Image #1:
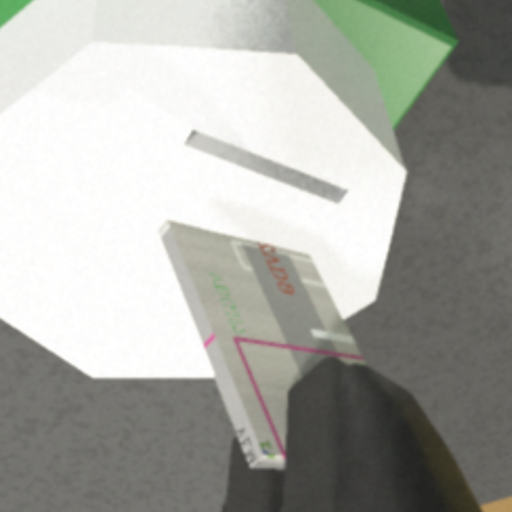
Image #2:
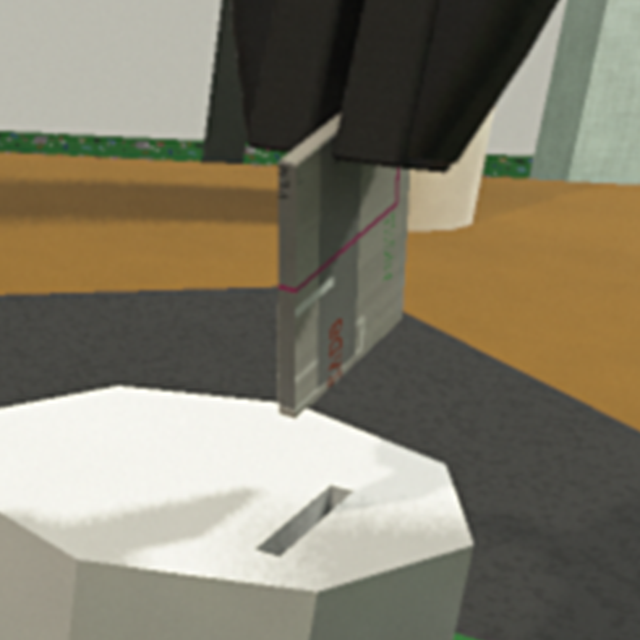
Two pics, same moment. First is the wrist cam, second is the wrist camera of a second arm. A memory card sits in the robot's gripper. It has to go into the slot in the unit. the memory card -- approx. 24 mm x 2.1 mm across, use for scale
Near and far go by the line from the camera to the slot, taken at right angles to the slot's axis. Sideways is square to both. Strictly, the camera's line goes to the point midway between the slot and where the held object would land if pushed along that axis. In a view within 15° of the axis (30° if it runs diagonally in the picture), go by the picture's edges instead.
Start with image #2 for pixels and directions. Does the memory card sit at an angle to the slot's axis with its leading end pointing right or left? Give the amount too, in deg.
right, 6.4°
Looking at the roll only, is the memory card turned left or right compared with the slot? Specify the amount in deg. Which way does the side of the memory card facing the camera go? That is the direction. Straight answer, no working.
left, 9.1°
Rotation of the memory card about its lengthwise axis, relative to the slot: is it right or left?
left
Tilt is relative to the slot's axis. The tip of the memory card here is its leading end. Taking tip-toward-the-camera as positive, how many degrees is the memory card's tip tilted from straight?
-17.7 degrees
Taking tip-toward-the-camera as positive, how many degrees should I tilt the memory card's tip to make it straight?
17.7 degrees
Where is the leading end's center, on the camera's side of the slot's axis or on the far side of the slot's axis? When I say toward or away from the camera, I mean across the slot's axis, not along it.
far side
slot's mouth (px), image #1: (268, 168)
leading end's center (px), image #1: (237, 241)
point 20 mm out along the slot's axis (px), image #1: (282, 265)
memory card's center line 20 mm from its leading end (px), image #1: (297, 373)
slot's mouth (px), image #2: (306, 518)
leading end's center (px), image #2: (342, 366)
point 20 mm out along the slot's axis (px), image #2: (333, 359)
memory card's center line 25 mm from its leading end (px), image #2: (347, 174)
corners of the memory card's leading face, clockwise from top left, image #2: (278, 415), (386, 315), (402, 319), (295, 420)
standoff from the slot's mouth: 0.018 m
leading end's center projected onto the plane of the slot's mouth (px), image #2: (319, 502)
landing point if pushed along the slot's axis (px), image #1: (229, 157)
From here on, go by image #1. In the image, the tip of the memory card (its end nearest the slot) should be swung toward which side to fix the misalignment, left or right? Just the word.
right
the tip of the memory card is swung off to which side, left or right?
left
